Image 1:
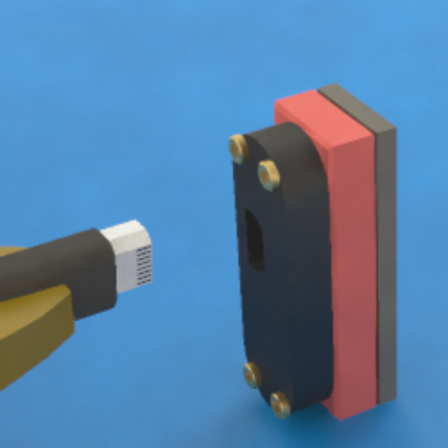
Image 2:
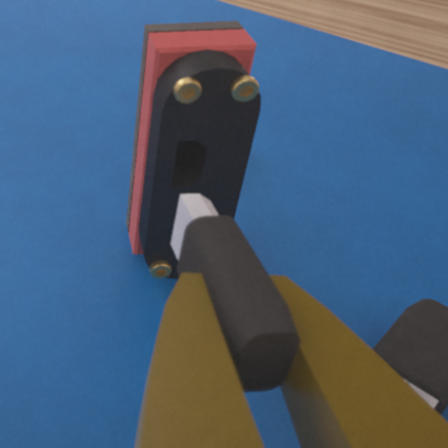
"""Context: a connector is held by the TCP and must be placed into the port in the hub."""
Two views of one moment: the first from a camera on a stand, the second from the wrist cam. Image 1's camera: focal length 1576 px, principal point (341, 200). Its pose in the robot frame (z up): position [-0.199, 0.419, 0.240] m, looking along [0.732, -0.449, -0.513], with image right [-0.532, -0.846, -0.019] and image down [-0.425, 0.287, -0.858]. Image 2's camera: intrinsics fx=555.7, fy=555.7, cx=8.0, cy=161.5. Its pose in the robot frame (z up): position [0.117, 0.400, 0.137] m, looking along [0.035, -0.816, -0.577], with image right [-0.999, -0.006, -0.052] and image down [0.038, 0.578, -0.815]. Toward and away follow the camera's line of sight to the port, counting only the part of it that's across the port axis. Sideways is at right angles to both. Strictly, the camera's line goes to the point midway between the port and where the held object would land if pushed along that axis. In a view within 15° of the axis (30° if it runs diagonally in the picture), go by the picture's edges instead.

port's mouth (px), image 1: (255, 243)
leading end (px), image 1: (144, 254)
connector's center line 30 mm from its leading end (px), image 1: (22, 294)
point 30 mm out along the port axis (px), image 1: (136, 282)
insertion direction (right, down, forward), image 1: [0.86, -0.28, 0.44]
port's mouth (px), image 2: (189, 164)
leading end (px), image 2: (190, 218)
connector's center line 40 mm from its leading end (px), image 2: (263, 360)
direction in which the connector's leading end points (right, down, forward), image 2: [-0.05, -0.54, 0.84]
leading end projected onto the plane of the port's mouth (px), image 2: (168, 158)
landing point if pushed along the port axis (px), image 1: (242, 223)
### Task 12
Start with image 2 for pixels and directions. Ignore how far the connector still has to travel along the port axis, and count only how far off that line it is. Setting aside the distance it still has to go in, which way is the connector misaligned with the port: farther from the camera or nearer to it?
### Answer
Nearer
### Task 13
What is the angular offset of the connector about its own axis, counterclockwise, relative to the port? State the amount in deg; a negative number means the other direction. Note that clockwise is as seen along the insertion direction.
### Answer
-2
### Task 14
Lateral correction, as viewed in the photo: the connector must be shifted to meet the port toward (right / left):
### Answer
Right
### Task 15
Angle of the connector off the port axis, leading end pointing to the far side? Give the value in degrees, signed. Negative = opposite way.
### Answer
1
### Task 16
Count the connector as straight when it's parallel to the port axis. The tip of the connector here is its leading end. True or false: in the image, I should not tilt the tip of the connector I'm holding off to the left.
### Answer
True
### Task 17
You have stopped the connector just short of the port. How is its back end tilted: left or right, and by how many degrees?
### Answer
Right, 5°
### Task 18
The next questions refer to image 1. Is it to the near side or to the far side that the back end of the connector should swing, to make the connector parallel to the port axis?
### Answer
far side
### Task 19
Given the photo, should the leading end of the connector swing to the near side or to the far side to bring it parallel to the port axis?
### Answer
near side
